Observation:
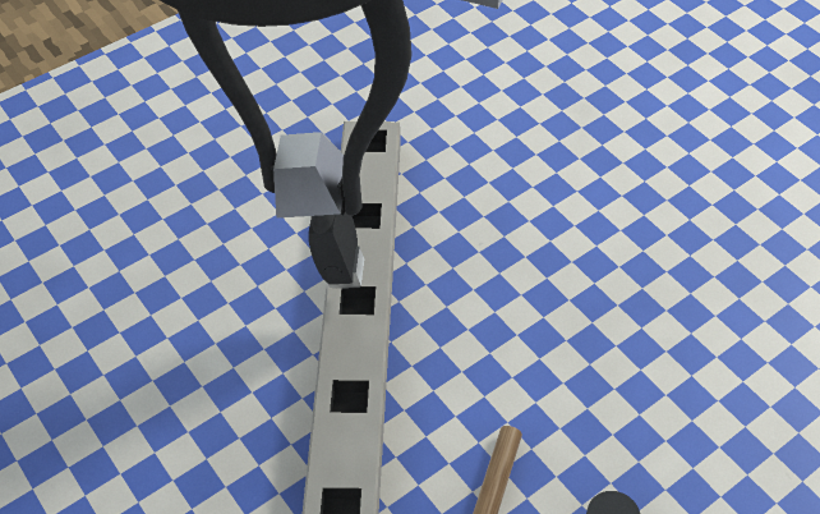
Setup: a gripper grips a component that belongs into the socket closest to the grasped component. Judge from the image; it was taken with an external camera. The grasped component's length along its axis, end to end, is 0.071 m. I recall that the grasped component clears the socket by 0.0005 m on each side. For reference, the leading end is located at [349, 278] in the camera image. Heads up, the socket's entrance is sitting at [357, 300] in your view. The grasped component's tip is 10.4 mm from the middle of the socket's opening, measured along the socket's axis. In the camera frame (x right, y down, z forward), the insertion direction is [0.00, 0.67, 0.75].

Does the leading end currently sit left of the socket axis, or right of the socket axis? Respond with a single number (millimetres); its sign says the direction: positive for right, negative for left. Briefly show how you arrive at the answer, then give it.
Leading end at [349, 278], socket at [357, 300]
Gap along the axis ≈ 10.4 mm
Pushed straight in, it lands at [350, 294]
Its miss has a component of 6.3 px left
Scale that way ≈ 2.68 px/mm
Offset = 6.3 / 2.68 = 2.4 mm
Answer: -2.4

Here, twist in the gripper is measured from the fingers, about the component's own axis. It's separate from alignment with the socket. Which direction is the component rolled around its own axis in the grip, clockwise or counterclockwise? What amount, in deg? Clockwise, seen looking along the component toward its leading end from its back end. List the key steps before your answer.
Across its leading end, its midline runs from [337, 278] to [360, 277]
Square in the fingers, that would run from [338, 276] to [359, 280]
So it's rolled about 17° counterclockwise
Answer: Counterclockwise, 17 degrees

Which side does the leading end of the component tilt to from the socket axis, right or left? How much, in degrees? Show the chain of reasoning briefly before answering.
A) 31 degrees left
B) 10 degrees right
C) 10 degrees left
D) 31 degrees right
Leading end at [349, 278]
50 mm back along its center line: [314, 191]
If it were straight, that would be at [339, 189]
The difference has a component of 25.9 px left
At about 2.99 px/mm, that's 25.9 / 2.99 = 8.7 mm
Its back end leans asin(8.7 / 50) = 10° that way, so its leading end points right
Answer: B

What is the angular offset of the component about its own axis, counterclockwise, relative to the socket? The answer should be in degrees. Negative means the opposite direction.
-3

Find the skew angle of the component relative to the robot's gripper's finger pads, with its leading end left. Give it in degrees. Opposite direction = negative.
-9

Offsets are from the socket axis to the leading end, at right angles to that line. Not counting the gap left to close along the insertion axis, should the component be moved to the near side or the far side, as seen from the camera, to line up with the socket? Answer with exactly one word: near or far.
near

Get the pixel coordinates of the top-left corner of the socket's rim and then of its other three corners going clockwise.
[341, 285], [376, 286], [374, 314], [338, 314]

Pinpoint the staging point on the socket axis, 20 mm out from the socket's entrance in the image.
[354, 268]

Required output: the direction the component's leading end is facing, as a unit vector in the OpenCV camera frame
[0.17, 0.66, 0.74]
